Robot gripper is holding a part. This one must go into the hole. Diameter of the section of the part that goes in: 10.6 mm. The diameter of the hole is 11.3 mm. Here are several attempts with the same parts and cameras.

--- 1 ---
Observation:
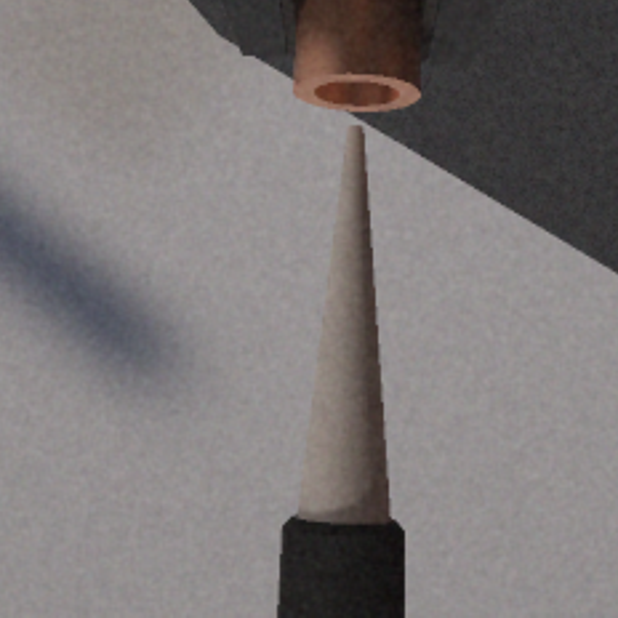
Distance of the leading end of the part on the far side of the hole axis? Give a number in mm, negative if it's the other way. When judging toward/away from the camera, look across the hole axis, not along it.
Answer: 0.0

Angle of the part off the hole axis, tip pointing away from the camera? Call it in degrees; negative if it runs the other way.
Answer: 0

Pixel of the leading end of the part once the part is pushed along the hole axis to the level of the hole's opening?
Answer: (356, 93)

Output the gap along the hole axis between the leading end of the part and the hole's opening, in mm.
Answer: 4.5

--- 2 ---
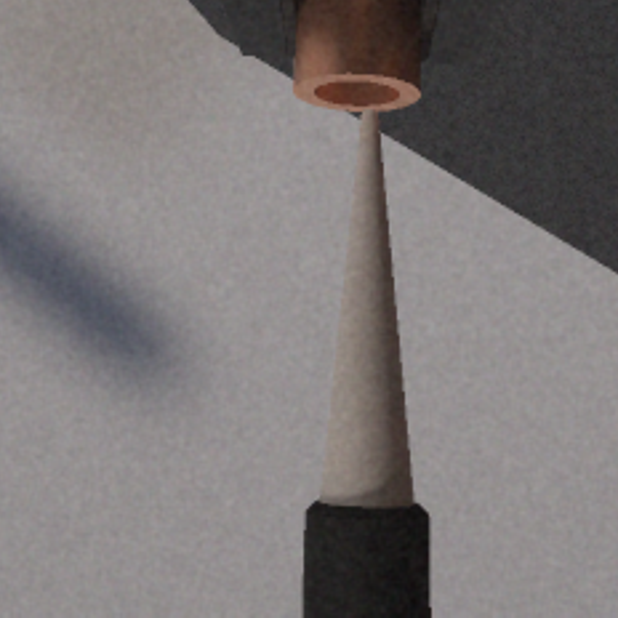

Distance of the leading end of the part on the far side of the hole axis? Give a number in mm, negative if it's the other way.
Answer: -1.4

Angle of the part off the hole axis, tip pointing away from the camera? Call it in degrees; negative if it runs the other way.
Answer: 0

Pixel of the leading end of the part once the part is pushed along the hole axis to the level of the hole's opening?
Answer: (370, 91)

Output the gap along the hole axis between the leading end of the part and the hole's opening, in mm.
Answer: 2.8

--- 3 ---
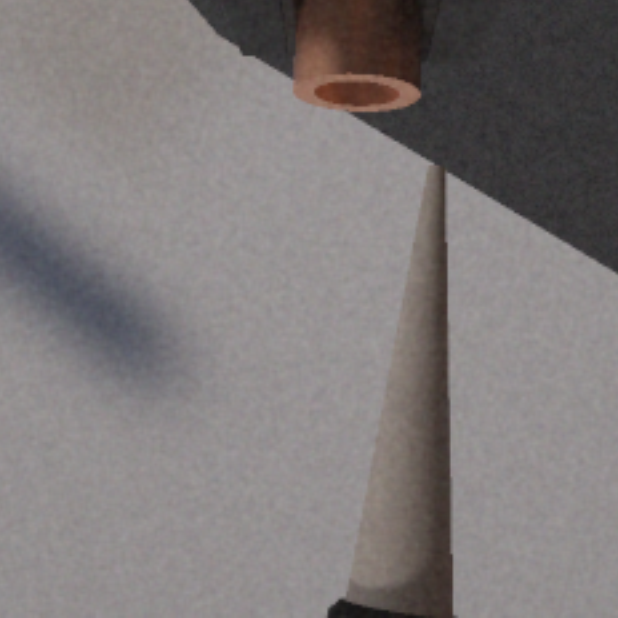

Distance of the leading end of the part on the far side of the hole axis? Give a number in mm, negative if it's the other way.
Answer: -7.7

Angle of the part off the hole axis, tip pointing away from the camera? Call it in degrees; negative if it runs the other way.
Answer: +5

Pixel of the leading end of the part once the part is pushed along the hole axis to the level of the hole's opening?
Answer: (436, 77)

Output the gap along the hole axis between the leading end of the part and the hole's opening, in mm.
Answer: 11.3

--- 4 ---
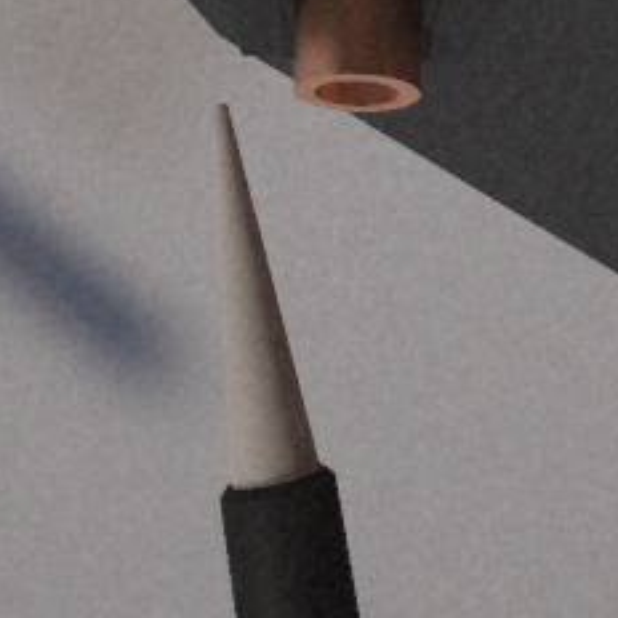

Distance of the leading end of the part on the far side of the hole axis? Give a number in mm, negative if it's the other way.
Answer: +1.2

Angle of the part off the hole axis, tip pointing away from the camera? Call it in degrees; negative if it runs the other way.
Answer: -5

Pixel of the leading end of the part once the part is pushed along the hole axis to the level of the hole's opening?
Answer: (221, 89)

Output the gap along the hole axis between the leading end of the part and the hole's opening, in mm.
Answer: 2.2

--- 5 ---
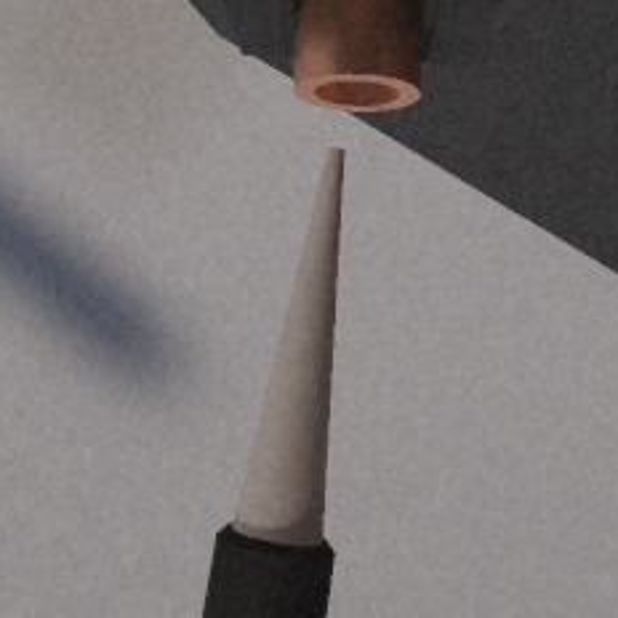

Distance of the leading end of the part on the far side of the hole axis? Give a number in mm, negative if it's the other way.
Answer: +1.3

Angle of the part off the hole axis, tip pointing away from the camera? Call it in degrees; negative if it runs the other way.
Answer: -3

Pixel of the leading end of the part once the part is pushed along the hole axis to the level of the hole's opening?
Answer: (338, 96)

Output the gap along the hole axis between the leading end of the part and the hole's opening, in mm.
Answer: 7.1
